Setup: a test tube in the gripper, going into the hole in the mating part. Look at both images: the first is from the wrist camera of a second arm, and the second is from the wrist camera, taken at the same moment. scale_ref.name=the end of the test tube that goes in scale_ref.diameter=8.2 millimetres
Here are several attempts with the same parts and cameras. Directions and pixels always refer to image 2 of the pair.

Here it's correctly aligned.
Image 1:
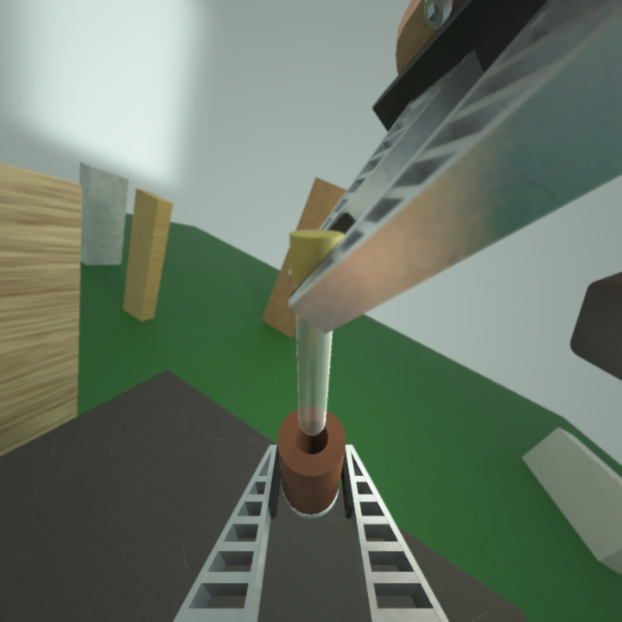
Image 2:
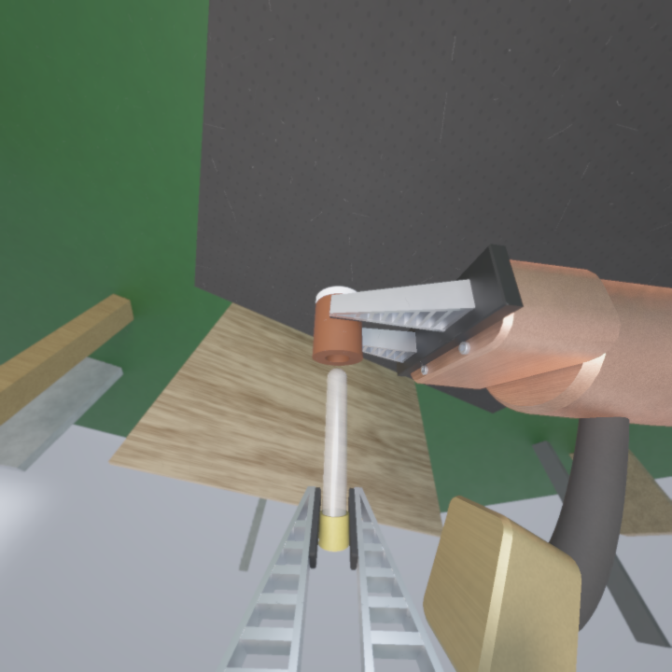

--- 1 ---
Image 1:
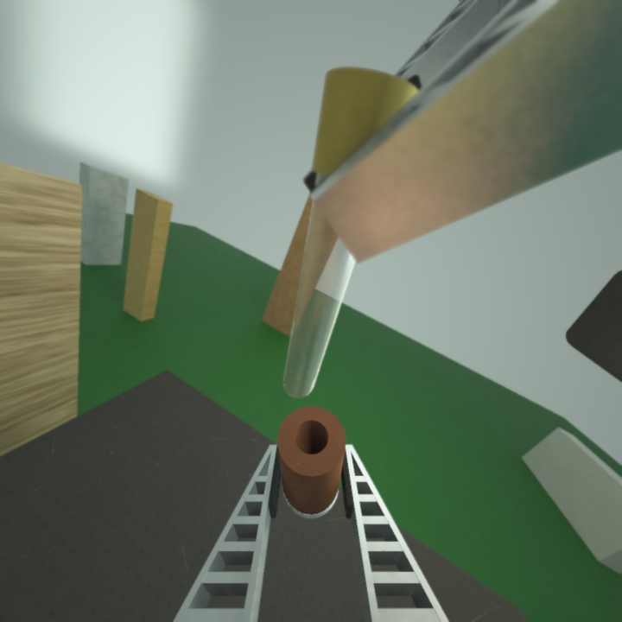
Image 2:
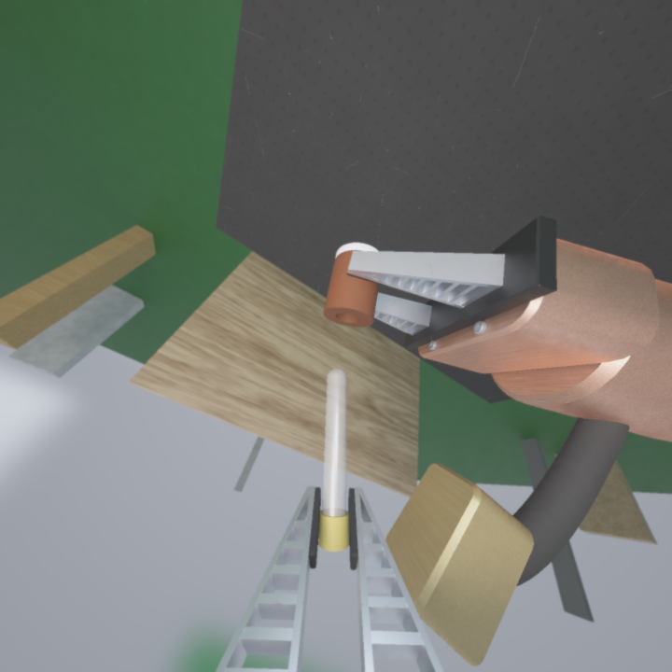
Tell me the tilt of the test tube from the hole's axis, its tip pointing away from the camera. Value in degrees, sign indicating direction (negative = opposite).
8.9
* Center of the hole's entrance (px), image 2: (347, 318)
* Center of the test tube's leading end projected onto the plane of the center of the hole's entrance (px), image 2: (346, 321)

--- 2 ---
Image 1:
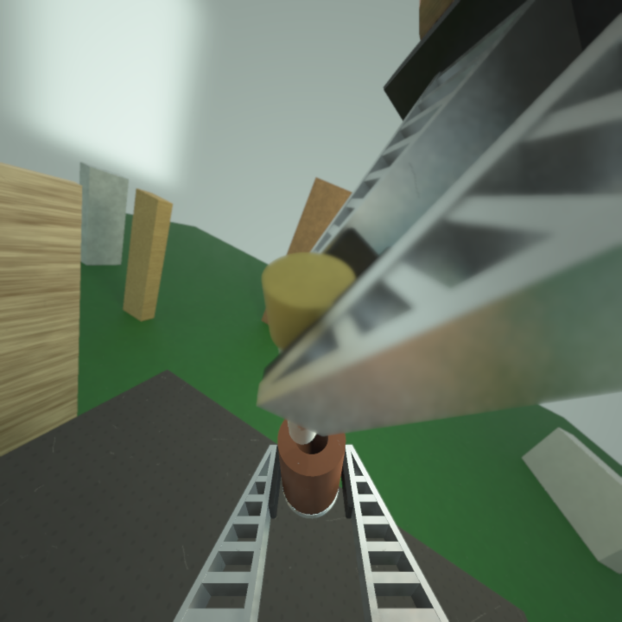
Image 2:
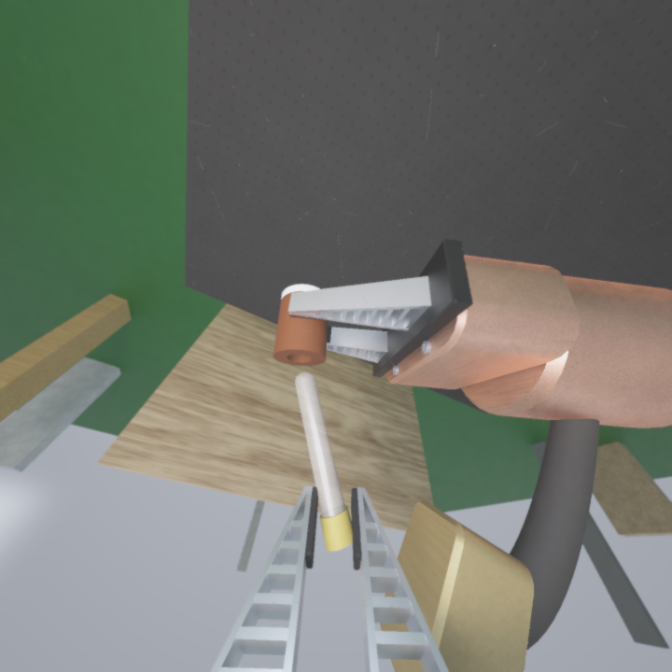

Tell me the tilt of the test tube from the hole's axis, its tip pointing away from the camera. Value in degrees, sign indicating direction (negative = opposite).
3.0
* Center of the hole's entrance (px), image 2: (299, 358)
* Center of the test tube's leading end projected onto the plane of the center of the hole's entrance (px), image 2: (304, 360)

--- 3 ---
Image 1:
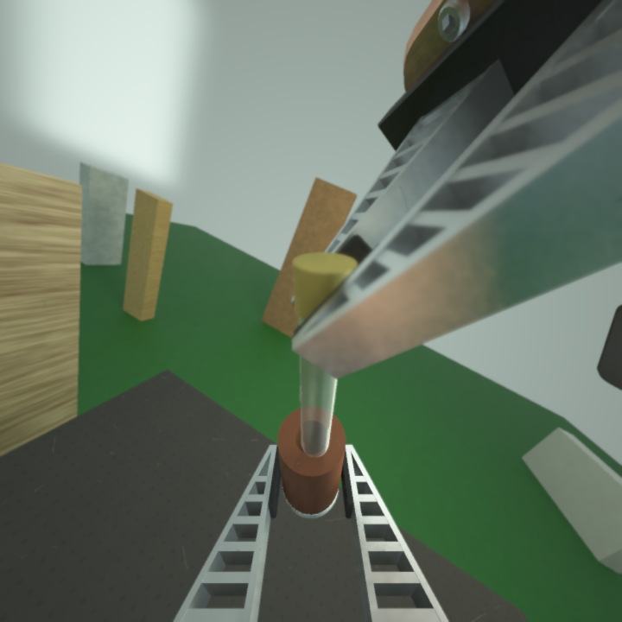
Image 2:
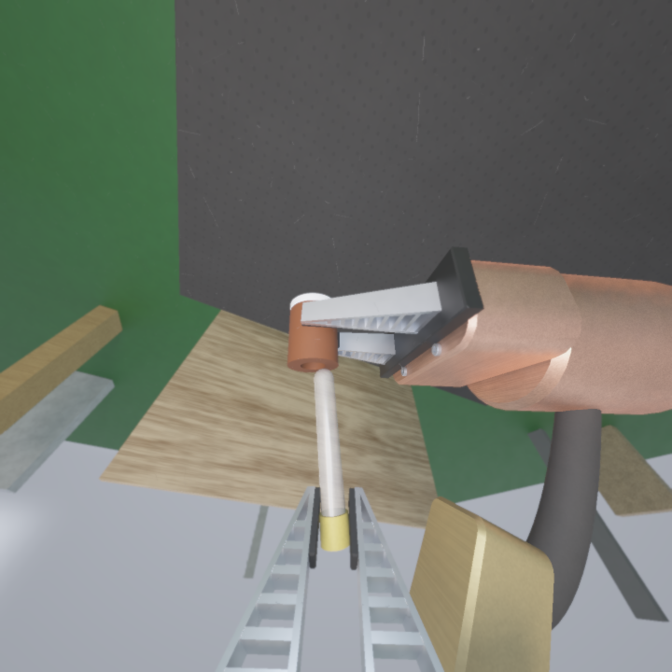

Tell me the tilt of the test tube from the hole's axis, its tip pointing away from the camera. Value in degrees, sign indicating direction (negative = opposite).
0.3
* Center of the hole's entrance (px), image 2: (313, 366)
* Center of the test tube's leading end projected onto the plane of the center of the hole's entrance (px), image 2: (323, 365)
